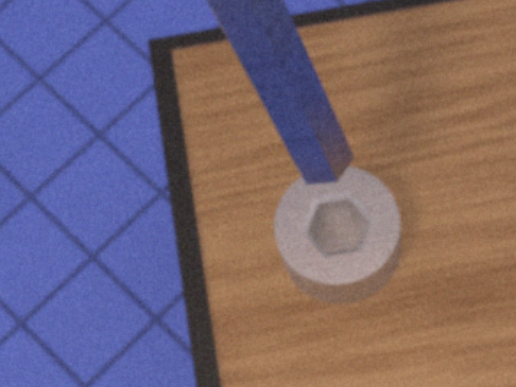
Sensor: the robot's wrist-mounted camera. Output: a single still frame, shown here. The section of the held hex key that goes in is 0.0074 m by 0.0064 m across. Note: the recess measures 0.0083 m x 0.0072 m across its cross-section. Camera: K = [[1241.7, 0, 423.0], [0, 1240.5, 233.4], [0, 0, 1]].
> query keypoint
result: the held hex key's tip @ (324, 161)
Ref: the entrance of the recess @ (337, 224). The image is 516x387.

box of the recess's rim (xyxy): [307, 197, 366, 251]
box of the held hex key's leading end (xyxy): [299, 140, 349, 182]
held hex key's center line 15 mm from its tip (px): (288, 88)
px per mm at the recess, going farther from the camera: 7.0
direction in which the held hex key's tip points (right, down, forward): [0.19, 0.47, 0.86]
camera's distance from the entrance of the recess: 16.7 cm
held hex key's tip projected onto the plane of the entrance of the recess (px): (336, 222)
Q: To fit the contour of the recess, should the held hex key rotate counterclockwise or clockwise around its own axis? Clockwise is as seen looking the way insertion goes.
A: counterclockwise
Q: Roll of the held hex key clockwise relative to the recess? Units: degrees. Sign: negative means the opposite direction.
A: 11
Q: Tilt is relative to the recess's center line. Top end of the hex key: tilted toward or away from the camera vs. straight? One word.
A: away
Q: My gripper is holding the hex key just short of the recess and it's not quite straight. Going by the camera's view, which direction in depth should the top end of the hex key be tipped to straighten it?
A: Toward the camera
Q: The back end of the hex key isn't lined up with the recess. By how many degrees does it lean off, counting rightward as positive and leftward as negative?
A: -9°
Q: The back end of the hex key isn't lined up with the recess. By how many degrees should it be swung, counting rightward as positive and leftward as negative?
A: +9°
